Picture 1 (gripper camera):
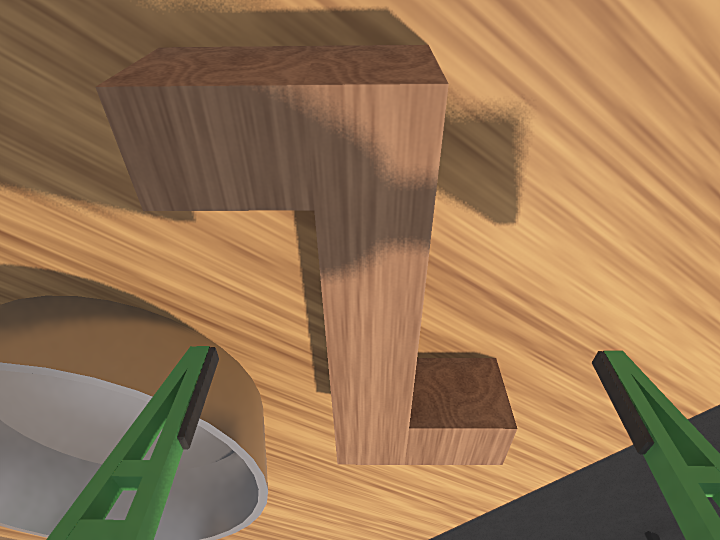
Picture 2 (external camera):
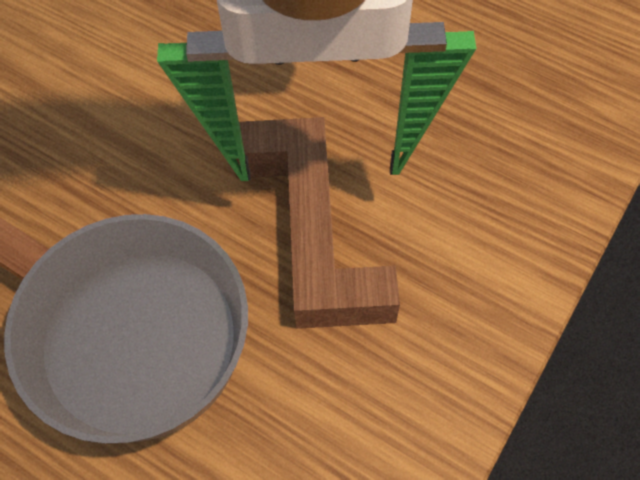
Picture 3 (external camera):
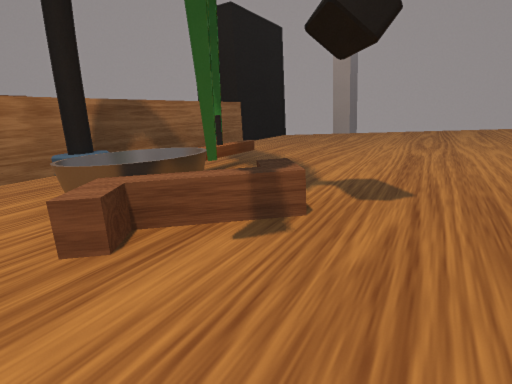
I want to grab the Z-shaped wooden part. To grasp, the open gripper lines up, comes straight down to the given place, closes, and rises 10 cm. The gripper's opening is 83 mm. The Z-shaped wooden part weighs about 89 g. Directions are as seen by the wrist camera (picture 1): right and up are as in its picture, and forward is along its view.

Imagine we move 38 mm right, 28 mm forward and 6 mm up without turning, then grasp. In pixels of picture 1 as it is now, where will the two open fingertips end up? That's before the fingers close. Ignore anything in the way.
[381, 313] and [672, 316]

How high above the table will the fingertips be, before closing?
19 mm

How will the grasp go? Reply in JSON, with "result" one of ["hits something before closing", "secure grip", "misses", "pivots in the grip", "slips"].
{"result": "hits something before closing"}
